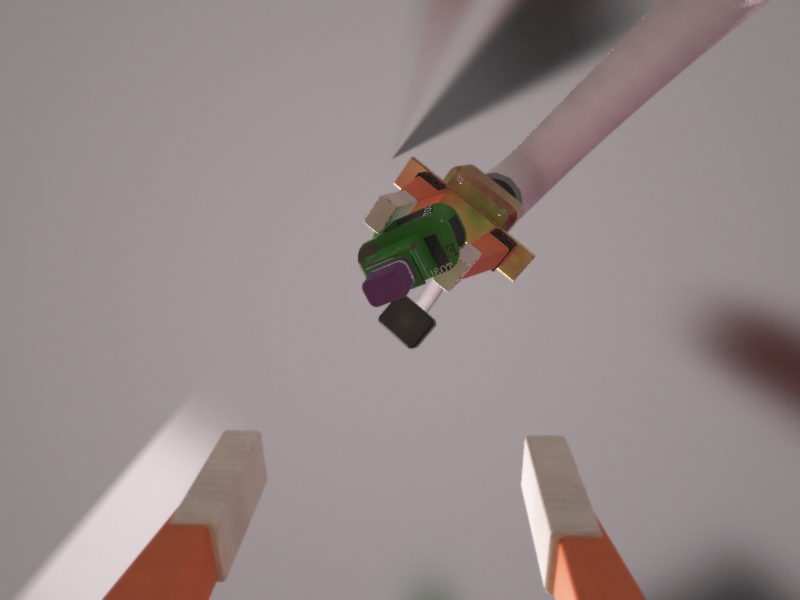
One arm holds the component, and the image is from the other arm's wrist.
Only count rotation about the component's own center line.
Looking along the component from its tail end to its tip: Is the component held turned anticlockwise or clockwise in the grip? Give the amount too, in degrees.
anticlockwise, 30 deg
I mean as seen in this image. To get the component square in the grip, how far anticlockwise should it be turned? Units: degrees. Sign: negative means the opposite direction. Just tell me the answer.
30
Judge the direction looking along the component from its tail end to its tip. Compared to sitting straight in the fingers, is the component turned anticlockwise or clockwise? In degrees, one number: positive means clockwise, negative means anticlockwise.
-30
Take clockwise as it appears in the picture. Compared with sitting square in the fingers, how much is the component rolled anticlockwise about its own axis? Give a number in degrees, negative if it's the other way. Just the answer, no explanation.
-30
